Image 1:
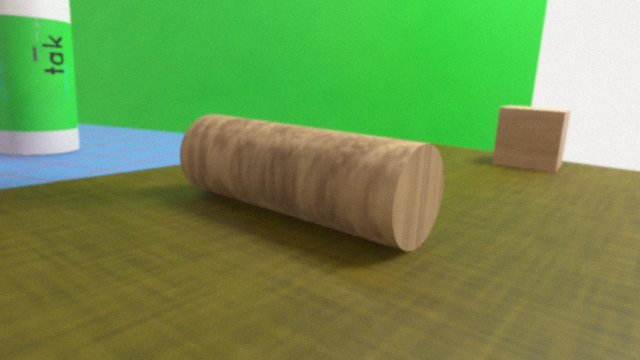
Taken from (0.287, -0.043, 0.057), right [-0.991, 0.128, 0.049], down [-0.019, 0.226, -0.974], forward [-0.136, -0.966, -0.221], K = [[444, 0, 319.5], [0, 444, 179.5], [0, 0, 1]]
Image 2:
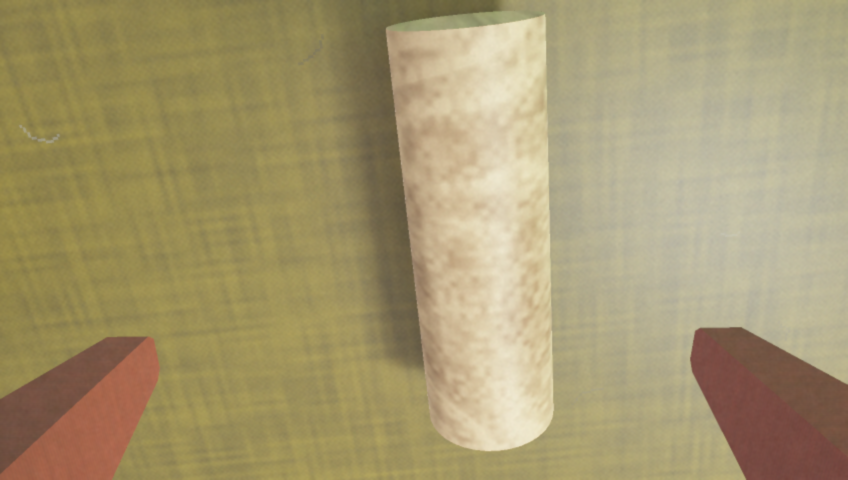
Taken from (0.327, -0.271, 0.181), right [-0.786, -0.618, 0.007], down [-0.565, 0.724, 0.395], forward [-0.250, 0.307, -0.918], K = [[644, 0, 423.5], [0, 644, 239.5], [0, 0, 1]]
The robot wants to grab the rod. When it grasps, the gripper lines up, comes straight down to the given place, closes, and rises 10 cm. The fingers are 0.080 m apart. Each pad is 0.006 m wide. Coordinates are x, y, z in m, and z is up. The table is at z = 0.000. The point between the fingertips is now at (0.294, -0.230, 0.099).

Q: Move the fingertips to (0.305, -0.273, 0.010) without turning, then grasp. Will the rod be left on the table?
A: No

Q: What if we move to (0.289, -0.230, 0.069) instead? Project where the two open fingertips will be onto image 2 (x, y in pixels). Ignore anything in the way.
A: (235, 279) and (648, 273)

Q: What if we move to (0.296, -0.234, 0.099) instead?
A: (156, 326) and (702, 318)
